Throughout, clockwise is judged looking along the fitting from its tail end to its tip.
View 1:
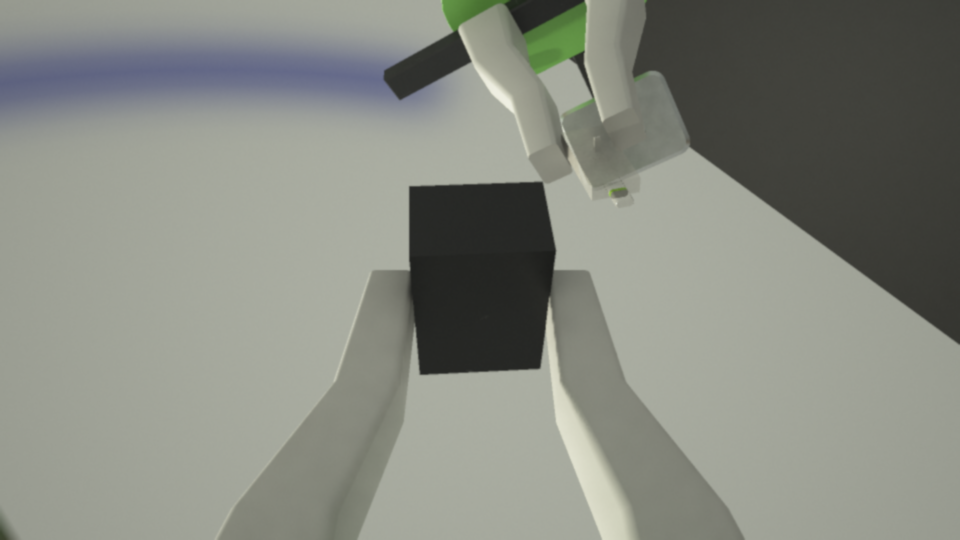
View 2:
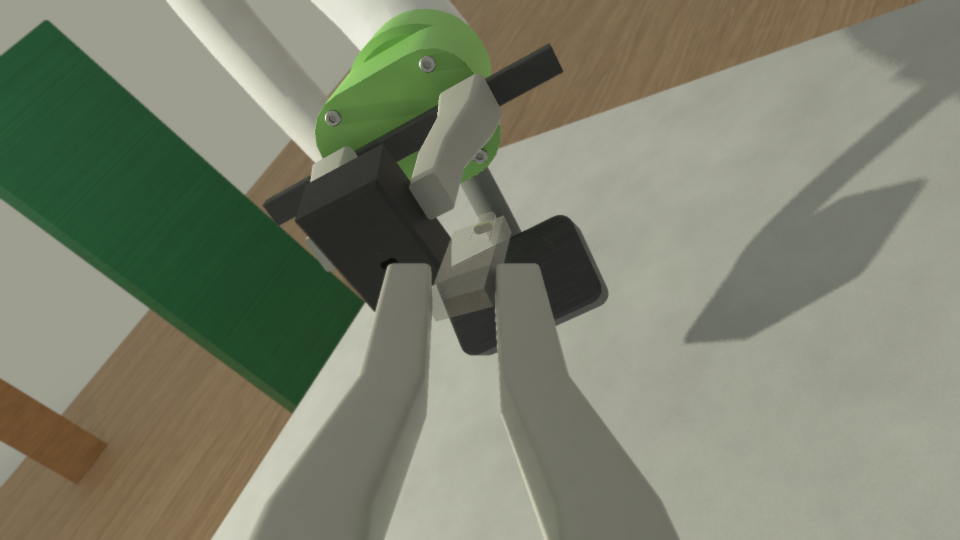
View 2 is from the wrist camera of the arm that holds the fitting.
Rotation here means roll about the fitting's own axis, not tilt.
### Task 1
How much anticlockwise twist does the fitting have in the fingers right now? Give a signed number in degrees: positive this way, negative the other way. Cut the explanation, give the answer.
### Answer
25
